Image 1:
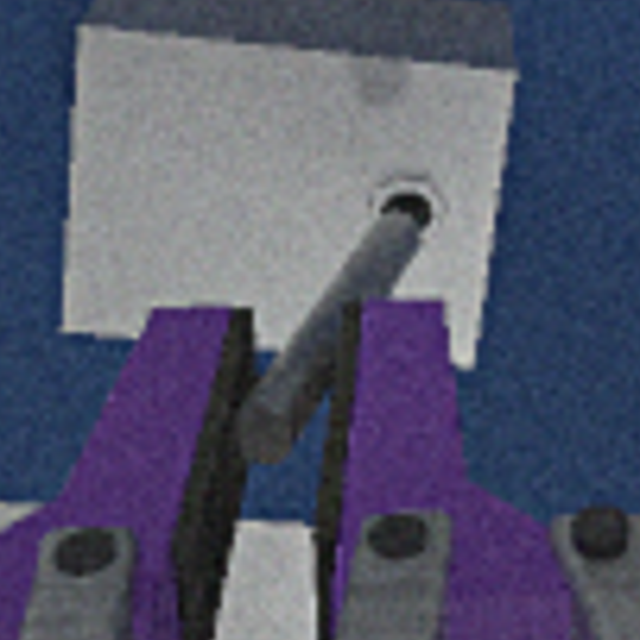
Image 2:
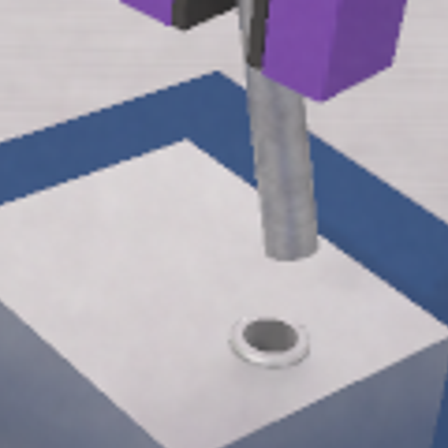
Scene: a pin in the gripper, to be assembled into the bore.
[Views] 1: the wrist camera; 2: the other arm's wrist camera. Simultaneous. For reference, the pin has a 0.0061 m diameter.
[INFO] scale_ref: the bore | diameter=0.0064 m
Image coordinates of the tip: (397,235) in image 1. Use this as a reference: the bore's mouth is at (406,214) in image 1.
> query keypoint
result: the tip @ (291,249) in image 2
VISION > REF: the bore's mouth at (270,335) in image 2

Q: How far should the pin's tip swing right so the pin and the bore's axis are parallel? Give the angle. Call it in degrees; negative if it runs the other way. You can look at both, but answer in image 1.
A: -16
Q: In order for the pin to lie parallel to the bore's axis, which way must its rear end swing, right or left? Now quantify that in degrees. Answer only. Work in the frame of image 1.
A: right, 16°
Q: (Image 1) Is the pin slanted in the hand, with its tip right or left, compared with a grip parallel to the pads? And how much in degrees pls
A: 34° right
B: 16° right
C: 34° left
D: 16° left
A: B
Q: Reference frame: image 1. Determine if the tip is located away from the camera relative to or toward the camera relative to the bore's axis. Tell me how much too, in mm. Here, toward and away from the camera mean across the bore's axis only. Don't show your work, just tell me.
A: toward, 2.8 mm
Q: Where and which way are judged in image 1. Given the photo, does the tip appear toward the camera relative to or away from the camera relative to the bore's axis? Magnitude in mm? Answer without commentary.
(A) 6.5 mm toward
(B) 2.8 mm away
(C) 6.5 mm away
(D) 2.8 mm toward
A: D
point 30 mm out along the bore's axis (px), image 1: (397,351)
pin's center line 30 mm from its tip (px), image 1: (299,378)
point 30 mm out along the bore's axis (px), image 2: (298,108)
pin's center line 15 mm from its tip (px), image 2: (278,123)
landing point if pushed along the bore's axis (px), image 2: (282,323)
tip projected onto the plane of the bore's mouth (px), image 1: (400,193)
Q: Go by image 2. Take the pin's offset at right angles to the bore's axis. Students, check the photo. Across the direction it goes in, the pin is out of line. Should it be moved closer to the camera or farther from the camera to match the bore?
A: Closer
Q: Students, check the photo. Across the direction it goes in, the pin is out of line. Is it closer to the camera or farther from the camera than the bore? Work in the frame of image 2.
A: Farther
